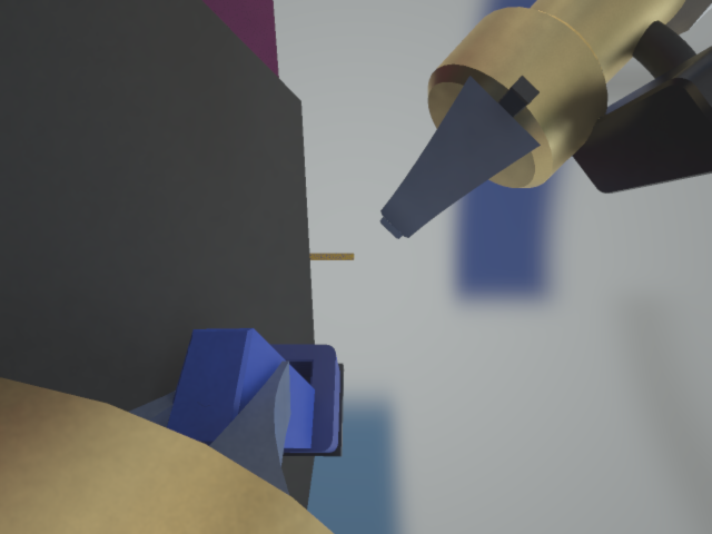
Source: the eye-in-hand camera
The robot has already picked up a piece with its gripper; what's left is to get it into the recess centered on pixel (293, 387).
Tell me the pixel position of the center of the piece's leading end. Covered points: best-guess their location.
(297, 418)

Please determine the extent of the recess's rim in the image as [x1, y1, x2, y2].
[273, 361, 311, 415]

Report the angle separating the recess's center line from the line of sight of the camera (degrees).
15

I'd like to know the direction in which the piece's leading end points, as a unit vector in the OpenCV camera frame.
[0.05, 0.51, 0.86]

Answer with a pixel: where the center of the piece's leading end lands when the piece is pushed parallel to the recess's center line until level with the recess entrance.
(300, 419)

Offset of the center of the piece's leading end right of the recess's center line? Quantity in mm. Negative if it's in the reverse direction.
5.1

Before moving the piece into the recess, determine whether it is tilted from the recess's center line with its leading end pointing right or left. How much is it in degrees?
3° right

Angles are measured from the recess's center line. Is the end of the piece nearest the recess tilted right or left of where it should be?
right

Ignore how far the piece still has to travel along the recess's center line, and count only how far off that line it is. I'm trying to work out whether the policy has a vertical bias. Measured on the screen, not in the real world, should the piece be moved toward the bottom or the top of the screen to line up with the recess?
Top

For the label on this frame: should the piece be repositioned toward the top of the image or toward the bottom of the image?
Top

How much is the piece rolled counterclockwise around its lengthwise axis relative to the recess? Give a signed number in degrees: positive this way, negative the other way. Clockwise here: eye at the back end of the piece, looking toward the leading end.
0
